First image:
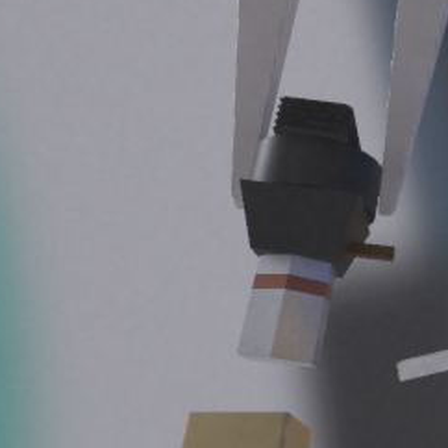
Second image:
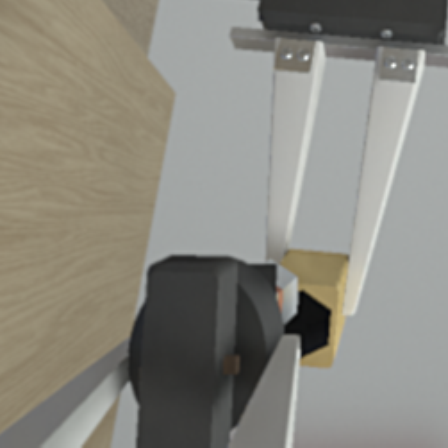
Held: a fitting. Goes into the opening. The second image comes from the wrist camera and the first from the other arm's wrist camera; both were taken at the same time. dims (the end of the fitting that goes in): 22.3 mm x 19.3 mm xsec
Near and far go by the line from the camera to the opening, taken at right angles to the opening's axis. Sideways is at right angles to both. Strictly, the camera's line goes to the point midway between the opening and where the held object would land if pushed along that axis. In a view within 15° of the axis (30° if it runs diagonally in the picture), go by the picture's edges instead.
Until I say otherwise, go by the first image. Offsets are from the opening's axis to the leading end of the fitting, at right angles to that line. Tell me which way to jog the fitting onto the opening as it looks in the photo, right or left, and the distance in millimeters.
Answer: Left, 3.7 millimeters
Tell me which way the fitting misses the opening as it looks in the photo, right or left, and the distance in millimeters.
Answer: Right, 3.7 millimeters
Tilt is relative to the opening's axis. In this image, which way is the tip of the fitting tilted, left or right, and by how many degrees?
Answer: Left, 3 degrees
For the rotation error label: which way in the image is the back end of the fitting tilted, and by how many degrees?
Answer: Right, 3°
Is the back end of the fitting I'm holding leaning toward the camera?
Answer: Yes.
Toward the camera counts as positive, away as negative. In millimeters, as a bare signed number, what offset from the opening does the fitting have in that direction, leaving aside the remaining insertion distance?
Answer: 18.2
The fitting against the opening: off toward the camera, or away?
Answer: toward the camera
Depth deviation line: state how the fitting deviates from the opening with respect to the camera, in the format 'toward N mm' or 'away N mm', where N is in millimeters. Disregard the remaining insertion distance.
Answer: toward 18.2 mm
